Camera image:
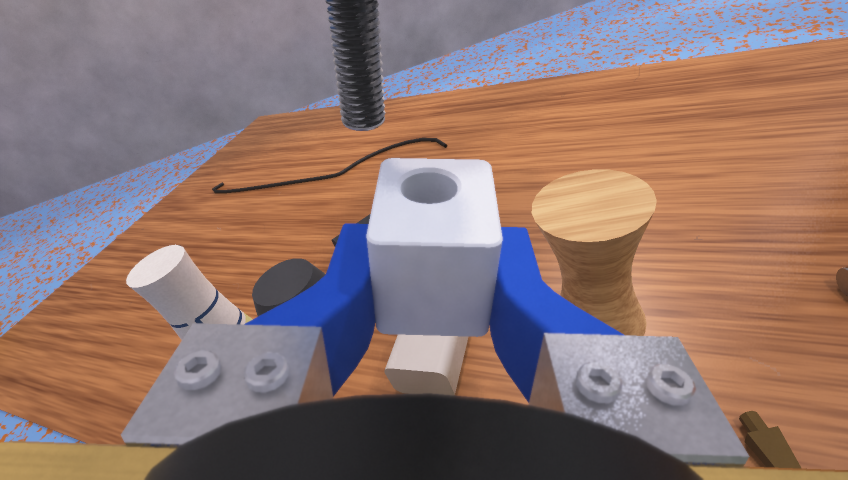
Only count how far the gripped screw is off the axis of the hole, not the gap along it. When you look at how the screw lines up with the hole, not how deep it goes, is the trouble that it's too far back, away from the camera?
Yes
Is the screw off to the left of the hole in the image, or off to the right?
It's off to the left.
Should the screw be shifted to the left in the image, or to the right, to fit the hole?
It should be shifted to the right.
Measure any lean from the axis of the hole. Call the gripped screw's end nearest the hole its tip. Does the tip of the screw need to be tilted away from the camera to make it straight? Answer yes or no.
no
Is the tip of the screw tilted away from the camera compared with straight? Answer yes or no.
yes
